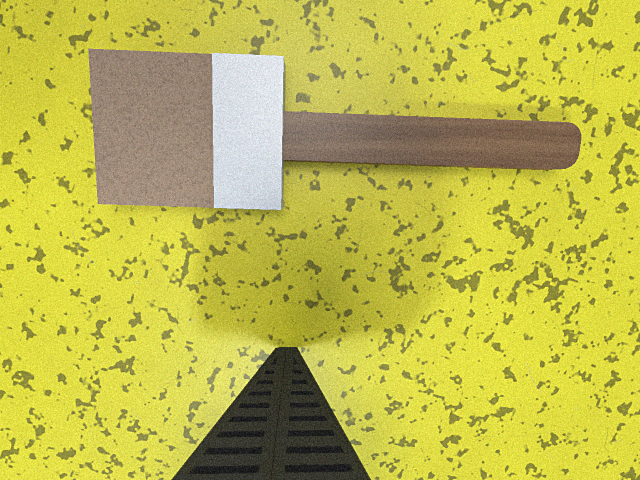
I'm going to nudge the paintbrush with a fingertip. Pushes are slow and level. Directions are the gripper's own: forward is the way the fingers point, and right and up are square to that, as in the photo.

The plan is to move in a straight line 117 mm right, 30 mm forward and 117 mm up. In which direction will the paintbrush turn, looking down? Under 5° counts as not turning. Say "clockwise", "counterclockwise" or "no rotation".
counterclockwise

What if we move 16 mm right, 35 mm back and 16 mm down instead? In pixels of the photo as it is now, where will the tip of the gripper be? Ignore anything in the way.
[327, 454]
